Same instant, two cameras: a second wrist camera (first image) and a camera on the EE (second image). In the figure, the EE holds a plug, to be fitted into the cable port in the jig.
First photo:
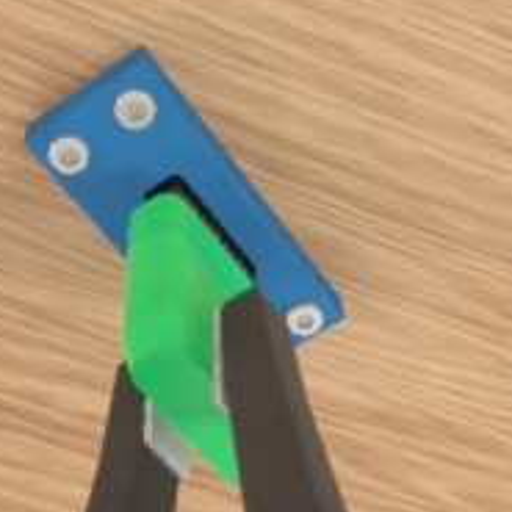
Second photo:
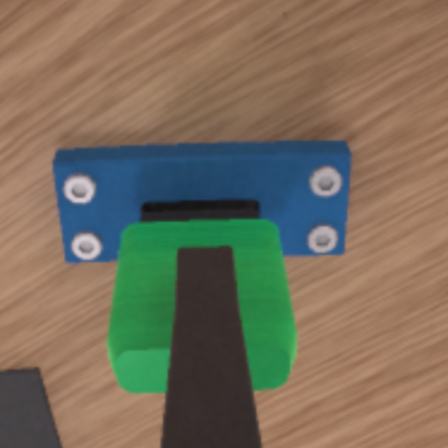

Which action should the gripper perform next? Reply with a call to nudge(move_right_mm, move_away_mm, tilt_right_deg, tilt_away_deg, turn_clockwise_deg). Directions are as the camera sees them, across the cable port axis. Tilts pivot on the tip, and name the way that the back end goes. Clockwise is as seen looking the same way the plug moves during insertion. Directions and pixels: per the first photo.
nudge(-0.1, -0.1, 0, 0, 0)

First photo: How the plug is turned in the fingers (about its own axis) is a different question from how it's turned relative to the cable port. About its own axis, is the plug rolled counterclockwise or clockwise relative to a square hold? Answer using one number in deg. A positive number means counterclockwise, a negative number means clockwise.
0.0
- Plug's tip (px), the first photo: (202, 247)
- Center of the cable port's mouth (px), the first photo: (201, 235)
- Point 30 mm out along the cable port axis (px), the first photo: (204, 333)
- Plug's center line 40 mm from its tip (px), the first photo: (206, 388)
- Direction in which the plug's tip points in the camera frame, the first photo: [-0.01, -0.60, 0.80]
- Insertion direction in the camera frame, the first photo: [-0.01, -0.60, 0.80]
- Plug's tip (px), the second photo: (199, 225)
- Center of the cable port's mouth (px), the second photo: (200, 217)
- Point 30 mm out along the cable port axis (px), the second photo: (201, 296)
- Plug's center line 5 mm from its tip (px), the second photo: (200, 237)
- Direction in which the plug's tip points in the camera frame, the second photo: [-0.02, -0.62, 0.78]
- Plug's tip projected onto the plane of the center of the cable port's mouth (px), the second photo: (199, 216)
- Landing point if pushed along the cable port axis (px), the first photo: (201, 236)
